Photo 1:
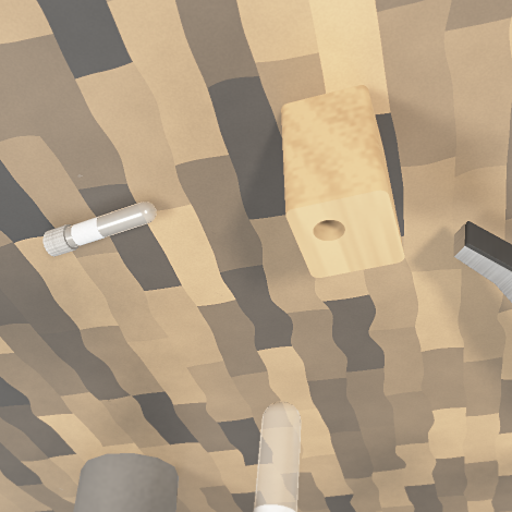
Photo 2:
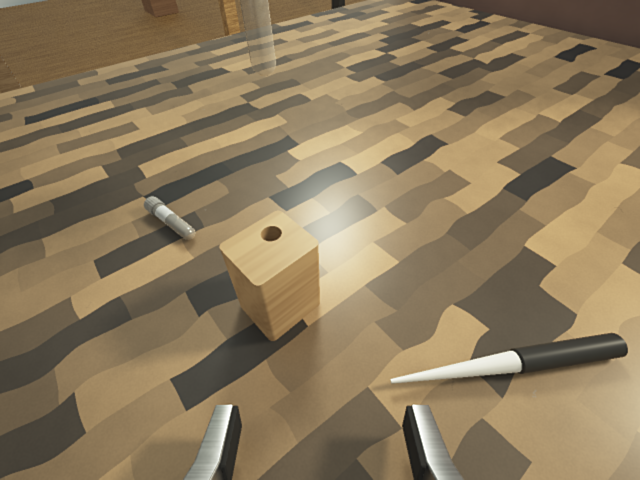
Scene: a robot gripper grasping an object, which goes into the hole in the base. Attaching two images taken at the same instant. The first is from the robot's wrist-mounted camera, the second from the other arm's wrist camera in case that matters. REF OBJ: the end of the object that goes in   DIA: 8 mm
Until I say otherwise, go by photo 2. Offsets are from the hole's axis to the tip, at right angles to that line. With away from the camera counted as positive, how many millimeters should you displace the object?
-16.8 mm

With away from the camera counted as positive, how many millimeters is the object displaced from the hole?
16.8 mm

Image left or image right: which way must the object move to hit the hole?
Image left

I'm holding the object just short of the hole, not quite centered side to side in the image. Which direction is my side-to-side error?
Rightward.

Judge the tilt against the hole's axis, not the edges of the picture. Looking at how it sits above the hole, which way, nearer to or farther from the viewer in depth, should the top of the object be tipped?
Toward the viewer

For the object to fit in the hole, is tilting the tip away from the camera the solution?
Yes
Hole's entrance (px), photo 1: (329, 230)
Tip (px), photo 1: (282, 403)
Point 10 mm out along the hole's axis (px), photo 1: (331, 258)
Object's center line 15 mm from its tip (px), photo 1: (277, 475)
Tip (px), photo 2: (265, 75)
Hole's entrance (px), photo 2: (271, 233)
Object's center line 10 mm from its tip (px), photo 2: (260, 40)
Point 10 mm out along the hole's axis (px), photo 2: (268, 216)
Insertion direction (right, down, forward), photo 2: [0.03, 0.68, 0.74]
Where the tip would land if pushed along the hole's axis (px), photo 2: (282, 204)
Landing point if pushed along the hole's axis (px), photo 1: (276, 204)

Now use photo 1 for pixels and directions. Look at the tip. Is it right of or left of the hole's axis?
Left

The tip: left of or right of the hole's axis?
Left
